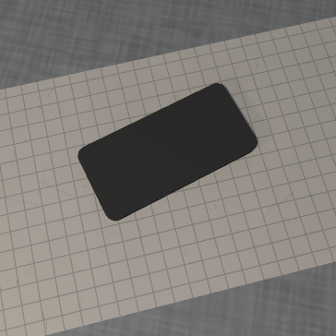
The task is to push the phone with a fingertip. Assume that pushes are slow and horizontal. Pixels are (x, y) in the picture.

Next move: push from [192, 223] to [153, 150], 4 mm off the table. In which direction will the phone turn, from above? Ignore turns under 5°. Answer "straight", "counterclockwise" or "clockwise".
clockwise
